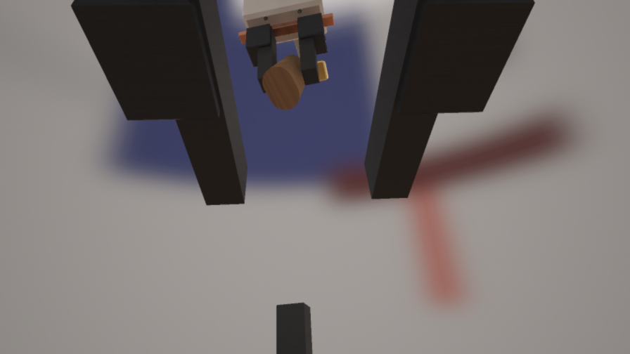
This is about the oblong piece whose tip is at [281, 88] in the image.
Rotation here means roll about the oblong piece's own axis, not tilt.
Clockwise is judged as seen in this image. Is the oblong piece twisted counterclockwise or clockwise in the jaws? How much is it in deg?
counterclockwise, 17.3 deg
